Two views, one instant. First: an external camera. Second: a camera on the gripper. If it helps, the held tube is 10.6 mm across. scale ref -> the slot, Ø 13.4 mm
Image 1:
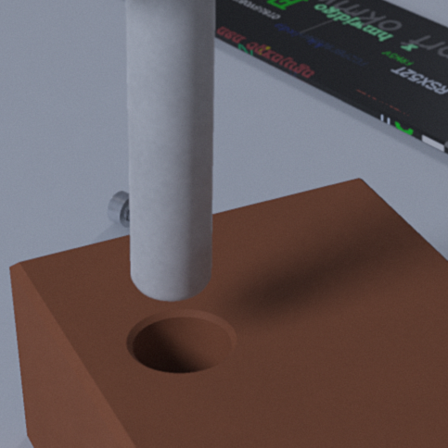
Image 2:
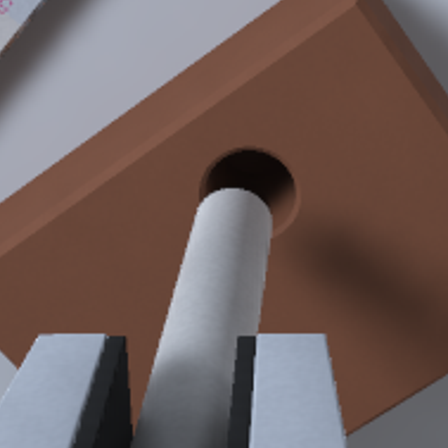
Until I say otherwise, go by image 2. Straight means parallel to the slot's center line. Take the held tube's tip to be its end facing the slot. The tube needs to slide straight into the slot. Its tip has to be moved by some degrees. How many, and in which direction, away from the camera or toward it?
3 degrees, away from the camera.

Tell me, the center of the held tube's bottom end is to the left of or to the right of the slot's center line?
Left

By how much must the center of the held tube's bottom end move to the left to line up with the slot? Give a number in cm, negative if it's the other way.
-0.18

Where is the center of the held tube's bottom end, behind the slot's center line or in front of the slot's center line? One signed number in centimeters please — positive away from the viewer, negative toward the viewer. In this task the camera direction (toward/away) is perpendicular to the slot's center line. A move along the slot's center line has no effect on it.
-0.03

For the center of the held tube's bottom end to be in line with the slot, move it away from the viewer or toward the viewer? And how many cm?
Away, 0.03 cm

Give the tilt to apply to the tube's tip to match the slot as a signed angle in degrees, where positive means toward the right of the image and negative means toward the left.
-2°

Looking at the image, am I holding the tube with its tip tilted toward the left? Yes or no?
No
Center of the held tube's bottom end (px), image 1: [171, 279]
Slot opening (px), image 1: [181, 340]
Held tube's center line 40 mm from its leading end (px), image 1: [170, 7]
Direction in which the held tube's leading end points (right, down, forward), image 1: [0.04, 0.83, 0.55]
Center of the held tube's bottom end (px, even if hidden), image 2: [234, 220]
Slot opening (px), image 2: [250, 195]
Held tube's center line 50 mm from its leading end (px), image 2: [188, 437]
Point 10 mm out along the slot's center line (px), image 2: [247, 221]
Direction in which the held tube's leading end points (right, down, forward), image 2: [0.02, -0.43, 0.90]
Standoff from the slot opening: 1.09 cm
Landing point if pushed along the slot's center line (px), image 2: [238, 191]
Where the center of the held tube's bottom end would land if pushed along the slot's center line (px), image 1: [174, 347]

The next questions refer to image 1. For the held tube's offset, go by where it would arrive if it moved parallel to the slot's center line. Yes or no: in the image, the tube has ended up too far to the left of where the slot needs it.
Yes

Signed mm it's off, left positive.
1.0 mm
